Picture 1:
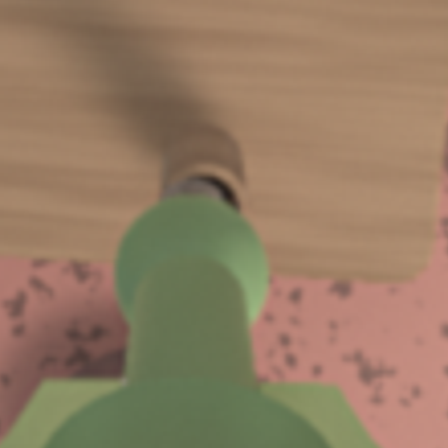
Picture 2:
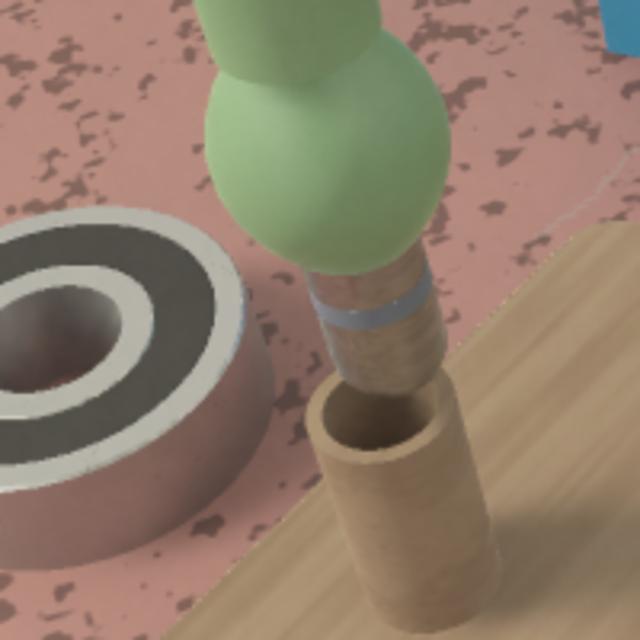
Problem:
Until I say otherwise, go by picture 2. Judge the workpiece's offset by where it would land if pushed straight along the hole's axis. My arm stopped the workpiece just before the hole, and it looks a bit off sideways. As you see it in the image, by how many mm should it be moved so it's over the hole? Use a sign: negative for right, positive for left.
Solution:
+1.9 mm

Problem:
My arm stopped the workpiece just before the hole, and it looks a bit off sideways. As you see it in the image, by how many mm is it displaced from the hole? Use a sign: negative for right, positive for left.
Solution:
-1.9 mm

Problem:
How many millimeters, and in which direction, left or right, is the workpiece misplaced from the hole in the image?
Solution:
1.9 mm, right
